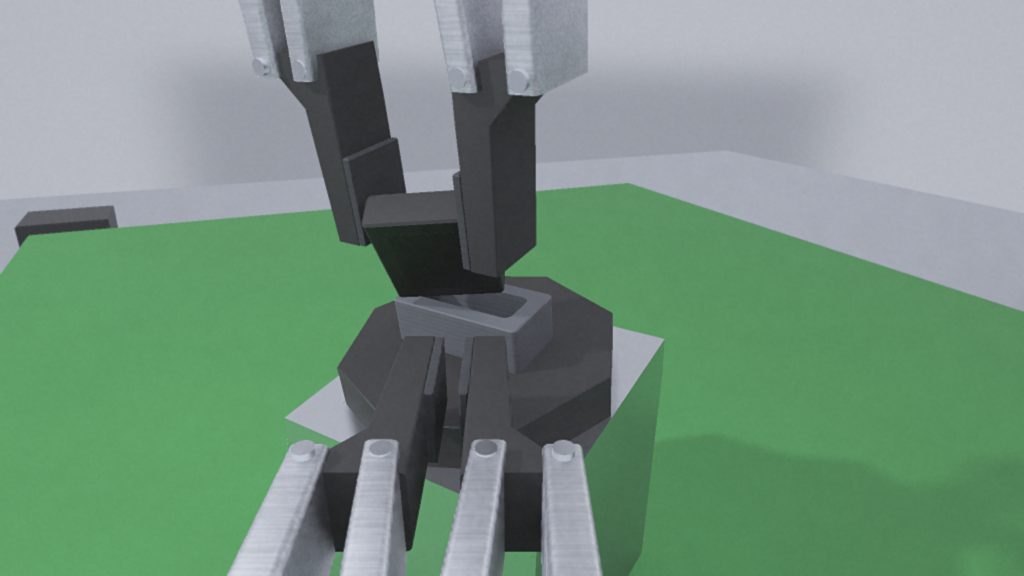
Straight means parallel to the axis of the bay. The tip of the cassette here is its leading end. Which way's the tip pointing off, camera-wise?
Away from the camera.
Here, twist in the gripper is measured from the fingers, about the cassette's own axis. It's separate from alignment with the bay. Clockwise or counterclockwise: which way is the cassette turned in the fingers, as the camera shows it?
counterclockwise
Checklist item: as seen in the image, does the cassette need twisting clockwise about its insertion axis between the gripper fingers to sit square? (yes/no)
Yes
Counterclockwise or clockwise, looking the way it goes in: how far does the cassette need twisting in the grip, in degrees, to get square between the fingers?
clockwise, 24 degrees
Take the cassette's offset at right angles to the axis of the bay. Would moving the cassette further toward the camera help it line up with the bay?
Yes
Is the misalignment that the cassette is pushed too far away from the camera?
Yes
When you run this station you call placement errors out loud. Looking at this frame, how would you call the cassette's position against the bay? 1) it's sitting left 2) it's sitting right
1
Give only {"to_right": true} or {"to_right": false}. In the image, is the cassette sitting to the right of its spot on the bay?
{"to_right": false}
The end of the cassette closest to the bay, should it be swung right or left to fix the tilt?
It should be swung left.
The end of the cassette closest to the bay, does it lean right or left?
It leans right.
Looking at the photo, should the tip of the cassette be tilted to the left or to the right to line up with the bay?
To the left.
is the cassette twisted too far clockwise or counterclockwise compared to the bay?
counterclockwise
